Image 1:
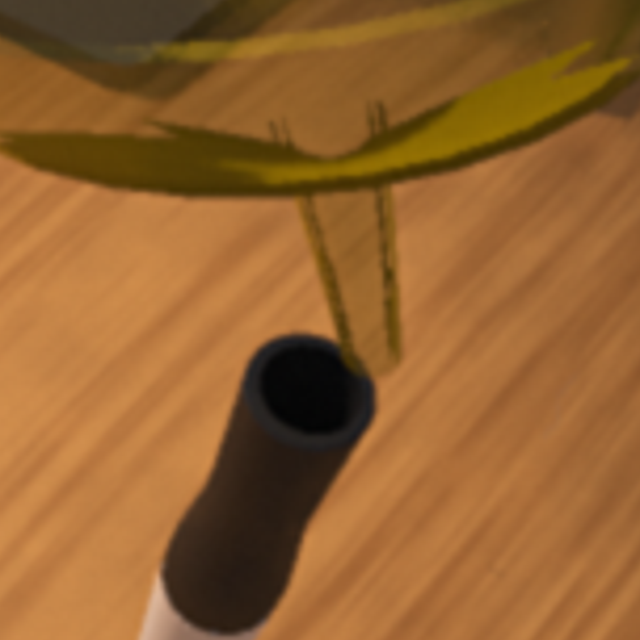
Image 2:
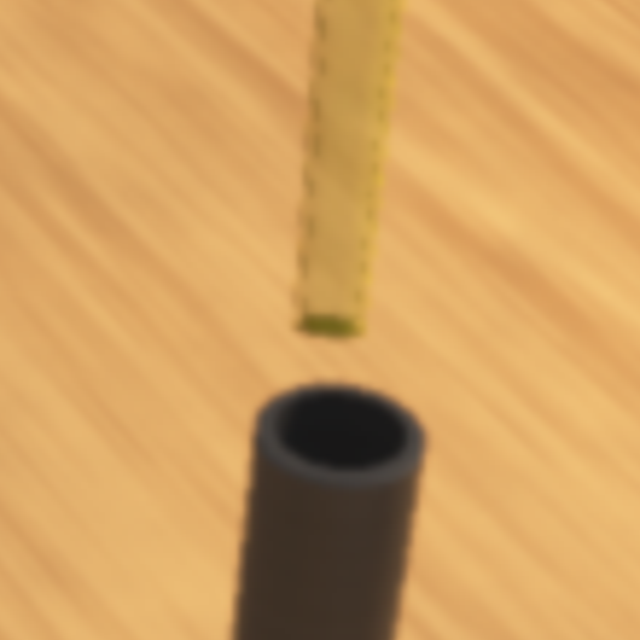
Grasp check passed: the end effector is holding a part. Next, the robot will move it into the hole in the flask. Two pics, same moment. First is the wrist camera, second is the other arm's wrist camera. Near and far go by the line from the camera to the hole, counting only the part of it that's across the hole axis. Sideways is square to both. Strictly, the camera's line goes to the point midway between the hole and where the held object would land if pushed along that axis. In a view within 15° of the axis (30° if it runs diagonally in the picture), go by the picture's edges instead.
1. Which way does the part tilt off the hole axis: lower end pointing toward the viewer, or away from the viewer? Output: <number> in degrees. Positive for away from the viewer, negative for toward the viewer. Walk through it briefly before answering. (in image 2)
If it were straight, the part would be seen about 56° from end-on
It's seen about 76° from end-on
Its rear end leans 76 - 56 = 20° away from the viewer, so its lower end points toward the viewer
So: -20
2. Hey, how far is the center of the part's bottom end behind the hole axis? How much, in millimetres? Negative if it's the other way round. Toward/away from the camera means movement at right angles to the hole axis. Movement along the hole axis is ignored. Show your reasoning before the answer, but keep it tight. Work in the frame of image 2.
Image 2: lower end at (328, 329), hole at (340, 430)
Image 1: lower end at (372, 350), hole at (311, 389)
Let g be the gap along the axis, d the offset away from image 2's camera, and s the offset to the right in image 2
s ≈ -2.1 mm
In image 2 it looks 8.0 mm out along the axis: 0.81 g + 0.58 d = 8.0
In image 1 it looks 6.4 mm out along the axis: 0.5 g - 0.54 d + 0.67 s = 6.4
Solving: g = 12.2 mm, d = -3.2 mm
So: -3.2
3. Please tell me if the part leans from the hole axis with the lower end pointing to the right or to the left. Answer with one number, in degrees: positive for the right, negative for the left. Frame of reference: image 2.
2
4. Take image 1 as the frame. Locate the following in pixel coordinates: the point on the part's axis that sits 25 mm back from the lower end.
(352, 238)
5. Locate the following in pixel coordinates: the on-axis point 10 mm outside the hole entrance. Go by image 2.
(353, 333)
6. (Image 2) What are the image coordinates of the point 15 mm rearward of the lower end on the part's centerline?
(345, 148)
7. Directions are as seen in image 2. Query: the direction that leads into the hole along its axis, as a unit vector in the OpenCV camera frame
[-0.08, 0.74, 0.67]
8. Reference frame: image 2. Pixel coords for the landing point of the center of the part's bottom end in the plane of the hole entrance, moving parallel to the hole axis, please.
(313, 448)
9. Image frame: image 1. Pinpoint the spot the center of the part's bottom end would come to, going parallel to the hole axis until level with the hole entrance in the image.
(344, 401)
